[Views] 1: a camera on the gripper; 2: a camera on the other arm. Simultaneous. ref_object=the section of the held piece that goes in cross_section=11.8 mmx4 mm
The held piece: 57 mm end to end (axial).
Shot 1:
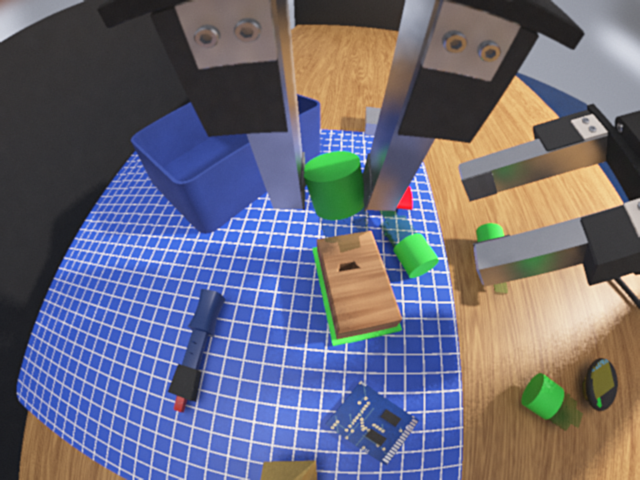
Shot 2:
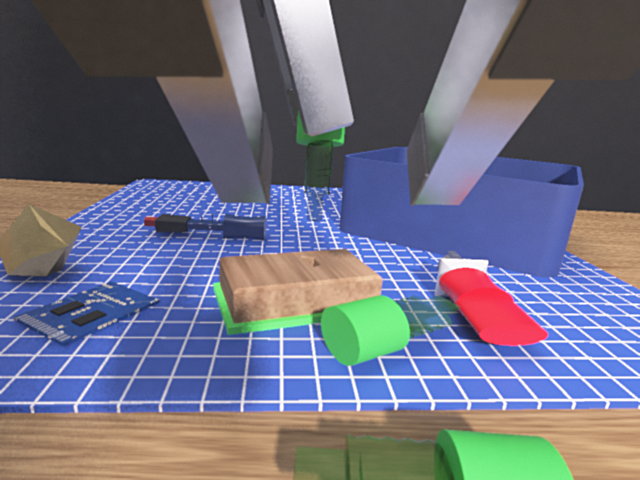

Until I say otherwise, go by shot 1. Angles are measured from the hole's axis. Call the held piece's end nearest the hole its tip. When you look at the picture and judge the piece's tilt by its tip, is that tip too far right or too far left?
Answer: The tip is too far right.
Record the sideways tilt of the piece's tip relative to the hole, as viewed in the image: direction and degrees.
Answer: Right, 12°
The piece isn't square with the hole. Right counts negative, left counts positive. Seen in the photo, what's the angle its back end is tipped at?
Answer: 12°
